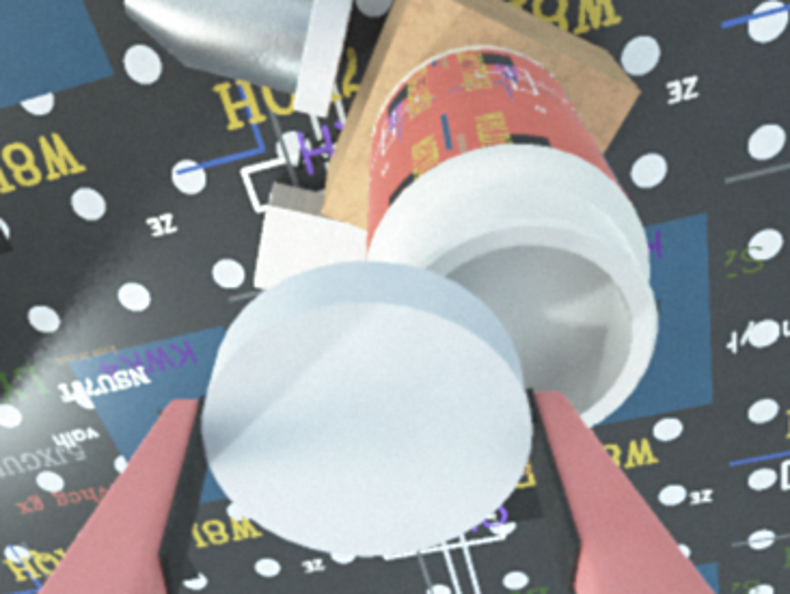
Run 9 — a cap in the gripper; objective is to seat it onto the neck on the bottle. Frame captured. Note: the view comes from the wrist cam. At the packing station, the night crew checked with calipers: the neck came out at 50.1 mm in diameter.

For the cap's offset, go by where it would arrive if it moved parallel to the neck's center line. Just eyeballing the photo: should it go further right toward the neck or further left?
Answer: It should go further right.
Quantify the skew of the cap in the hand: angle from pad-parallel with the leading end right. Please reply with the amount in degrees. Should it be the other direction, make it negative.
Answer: 2
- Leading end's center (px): (367, 396)
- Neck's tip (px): (519, 347)
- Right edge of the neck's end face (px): (652, 333)
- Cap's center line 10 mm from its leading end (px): (366, 432)
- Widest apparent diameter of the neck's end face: 266 px
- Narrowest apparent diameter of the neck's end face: 219 px
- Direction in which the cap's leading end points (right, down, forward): [0.02, -0.63, 0.78]
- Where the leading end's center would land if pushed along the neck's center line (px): (368, 360)
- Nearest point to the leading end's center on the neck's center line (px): (527, 383)
